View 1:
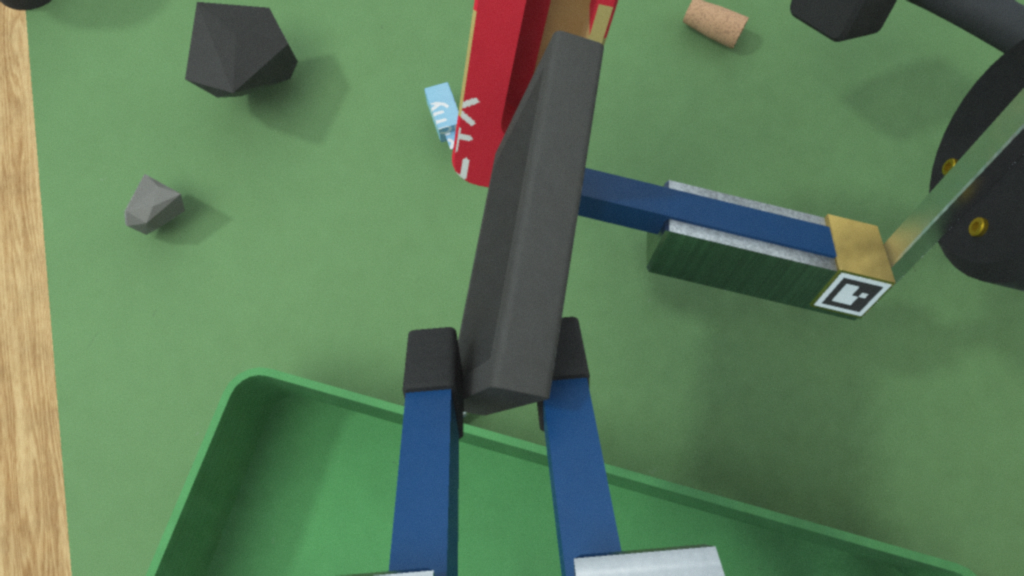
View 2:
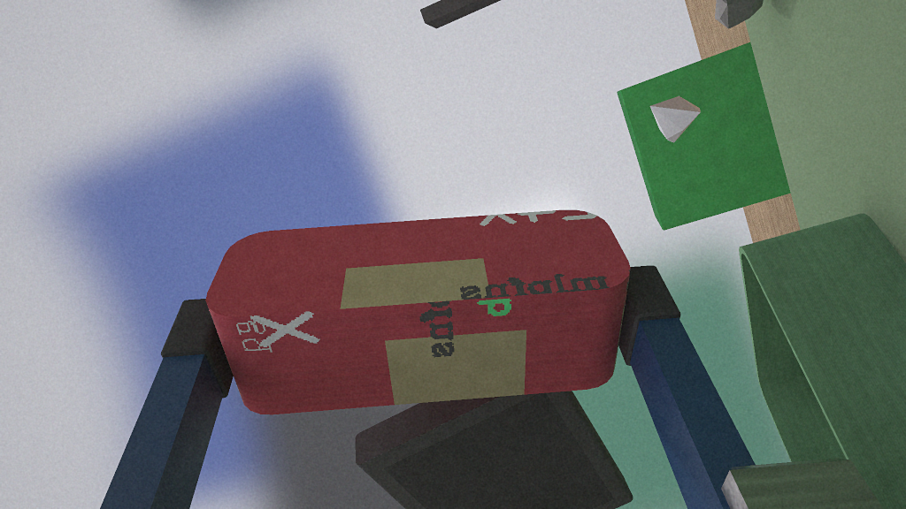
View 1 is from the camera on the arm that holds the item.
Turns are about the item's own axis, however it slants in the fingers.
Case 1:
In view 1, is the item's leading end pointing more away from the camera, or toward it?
away
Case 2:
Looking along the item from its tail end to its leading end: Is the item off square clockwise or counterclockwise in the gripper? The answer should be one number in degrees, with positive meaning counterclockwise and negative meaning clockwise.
-15
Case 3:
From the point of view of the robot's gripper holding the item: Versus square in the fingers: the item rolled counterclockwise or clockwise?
clockwise
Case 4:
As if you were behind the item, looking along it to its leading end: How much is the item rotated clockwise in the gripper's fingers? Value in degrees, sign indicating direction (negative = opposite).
15
